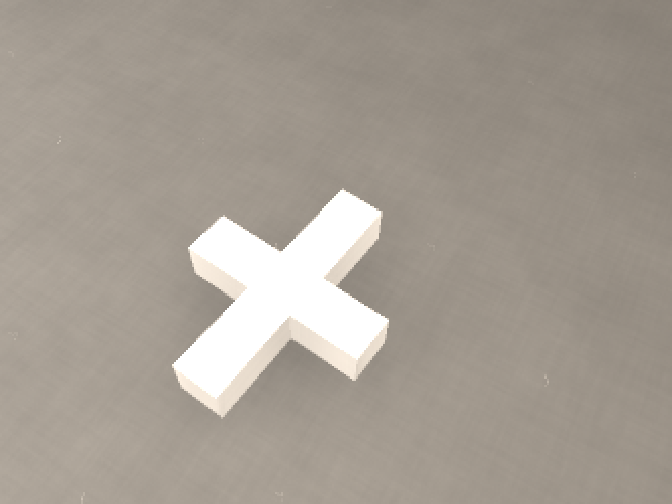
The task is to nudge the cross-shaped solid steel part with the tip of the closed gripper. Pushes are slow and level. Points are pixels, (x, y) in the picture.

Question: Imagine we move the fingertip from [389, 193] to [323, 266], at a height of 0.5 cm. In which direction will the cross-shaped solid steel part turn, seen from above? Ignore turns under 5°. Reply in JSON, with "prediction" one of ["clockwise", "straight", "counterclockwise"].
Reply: {"prediction": "straight"}
